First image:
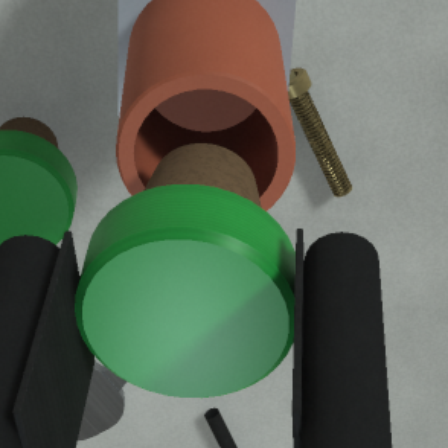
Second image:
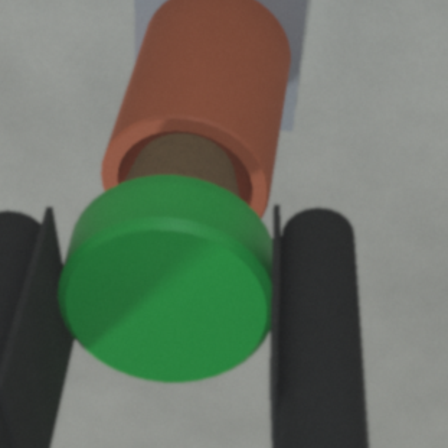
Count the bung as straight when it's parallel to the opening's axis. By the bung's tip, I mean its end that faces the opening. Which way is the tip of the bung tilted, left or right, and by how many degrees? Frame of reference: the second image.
Left, 4 degrees
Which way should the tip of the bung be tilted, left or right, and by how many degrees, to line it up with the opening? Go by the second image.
Right, 4 degrees
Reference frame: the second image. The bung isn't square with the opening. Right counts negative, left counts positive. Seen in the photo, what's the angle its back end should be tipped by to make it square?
4°
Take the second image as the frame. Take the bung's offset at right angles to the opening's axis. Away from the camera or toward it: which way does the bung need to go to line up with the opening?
away
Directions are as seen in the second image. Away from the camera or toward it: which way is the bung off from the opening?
toward
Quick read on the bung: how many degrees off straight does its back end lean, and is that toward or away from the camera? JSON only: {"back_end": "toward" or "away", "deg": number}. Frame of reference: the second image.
{"back_end": "toward", "deg": 5}
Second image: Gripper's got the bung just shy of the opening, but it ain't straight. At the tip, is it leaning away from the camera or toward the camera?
Away
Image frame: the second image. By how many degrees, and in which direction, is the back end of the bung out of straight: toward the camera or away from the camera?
5°, toward the camera
